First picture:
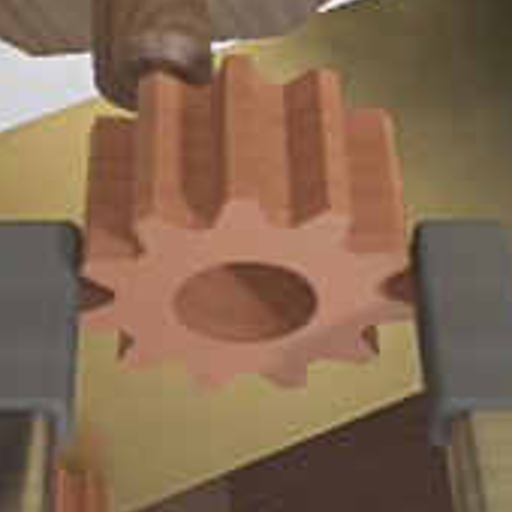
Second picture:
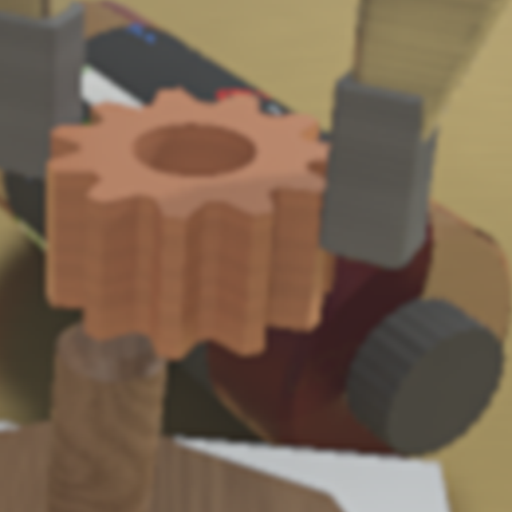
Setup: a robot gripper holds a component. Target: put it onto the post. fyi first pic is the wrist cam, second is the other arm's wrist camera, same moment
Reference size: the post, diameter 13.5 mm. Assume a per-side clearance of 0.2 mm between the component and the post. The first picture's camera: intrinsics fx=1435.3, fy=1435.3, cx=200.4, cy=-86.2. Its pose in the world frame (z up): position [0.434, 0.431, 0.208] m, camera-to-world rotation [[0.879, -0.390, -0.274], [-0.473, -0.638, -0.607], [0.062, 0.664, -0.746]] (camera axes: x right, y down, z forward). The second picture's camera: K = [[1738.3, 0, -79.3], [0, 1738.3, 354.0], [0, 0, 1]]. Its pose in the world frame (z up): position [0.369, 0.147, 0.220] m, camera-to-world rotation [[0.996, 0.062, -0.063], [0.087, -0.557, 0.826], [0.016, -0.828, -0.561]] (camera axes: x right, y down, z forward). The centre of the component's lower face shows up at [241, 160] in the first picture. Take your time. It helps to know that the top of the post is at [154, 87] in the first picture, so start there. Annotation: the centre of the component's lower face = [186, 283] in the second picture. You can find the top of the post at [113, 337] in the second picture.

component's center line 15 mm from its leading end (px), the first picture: [245, 284]
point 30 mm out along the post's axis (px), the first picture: [166, 327]
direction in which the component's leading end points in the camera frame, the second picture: [0.04, 0.84, 0.53]
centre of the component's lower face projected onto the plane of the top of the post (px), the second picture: [177, 359]
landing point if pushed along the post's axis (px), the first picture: [233, 83]
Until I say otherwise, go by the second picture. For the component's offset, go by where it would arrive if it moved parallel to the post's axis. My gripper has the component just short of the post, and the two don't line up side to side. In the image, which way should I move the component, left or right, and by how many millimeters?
Left, 8.0 mm
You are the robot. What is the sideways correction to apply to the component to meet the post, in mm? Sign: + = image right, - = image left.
-8.0 mm
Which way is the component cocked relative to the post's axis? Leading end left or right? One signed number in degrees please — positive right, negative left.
3
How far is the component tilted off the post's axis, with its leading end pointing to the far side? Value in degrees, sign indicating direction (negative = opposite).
-1
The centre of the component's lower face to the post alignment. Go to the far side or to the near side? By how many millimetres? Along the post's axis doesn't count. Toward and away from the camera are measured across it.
far side, 3.4 mm
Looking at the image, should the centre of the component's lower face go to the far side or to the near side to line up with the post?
far side
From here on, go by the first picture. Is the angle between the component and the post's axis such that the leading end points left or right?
right
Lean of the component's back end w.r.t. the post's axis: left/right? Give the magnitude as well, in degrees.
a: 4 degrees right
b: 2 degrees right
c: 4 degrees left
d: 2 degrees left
c
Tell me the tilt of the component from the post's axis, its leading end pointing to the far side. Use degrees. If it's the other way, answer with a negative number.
0
